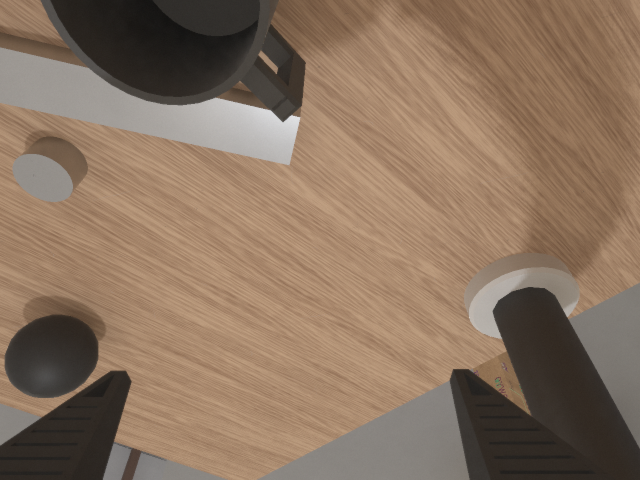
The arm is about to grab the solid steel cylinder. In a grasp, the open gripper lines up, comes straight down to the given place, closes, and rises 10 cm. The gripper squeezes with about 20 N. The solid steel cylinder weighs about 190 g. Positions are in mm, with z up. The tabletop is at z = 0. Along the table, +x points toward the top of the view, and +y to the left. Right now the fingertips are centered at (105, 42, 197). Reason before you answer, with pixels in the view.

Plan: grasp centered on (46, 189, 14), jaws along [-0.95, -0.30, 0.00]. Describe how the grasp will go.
Open fingertips: (50, 131) and (130, 235)
Their height above the table: 14 mm
Way in: clear.
The fingers overlap it by 10 mm from their tips.
They only catch its edge, so the first finger pushes it aside.
Answer: A finger catches its edge, and pushes it aside.
